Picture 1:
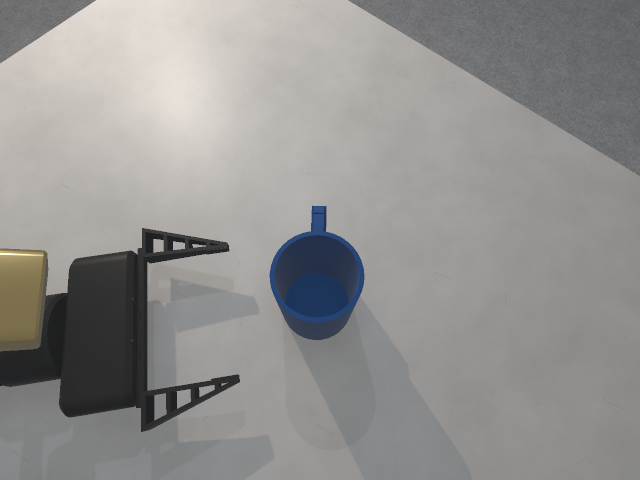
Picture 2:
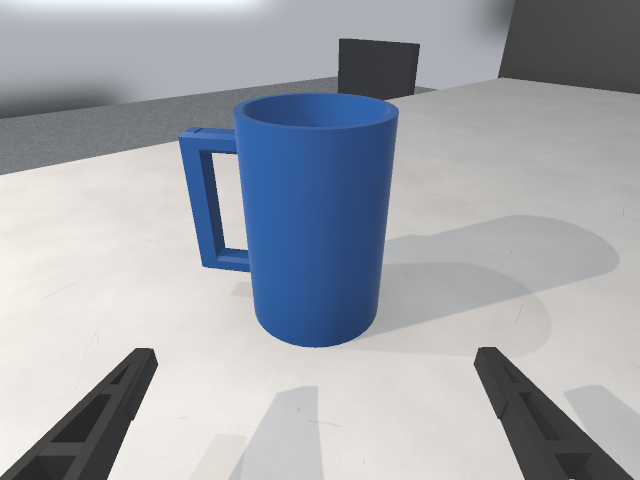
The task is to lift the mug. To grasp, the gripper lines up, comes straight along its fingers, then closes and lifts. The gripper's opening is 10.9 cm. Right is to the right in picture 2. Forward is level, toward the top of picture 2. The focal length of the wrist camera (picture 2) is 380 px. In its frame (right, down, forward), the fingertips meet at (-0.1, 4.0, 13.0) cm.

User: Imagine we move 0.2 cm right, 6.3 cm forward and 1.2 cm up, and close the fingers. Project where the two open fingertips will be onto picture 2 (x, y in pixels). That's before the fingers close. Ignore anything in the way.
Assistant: (204, 233) and (438, 233)

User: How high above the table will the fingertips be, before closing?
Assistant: 5.0 cm

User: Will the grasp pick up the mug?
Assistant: Yes.

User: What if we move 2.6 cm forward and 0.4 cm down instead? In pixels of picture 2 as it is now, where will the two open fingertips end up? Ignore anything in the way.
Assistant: (182, 313) and (451, 312)

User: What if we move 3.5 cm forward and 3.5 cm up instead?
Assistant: (170, 215) and (463, 216)

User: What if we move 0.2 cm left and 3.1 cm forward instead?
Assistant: (179, 296) and (443, 296)

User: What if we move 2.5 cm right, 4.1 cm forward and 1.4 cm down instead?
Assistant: (251, 307) and (490, 307)

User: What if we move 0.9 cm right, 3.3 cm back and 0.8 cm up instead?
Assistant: (139, 435) and (562, 434)

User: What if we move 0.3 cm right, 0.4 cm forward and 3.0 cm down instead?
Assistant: (184, 402) and (463, 401)
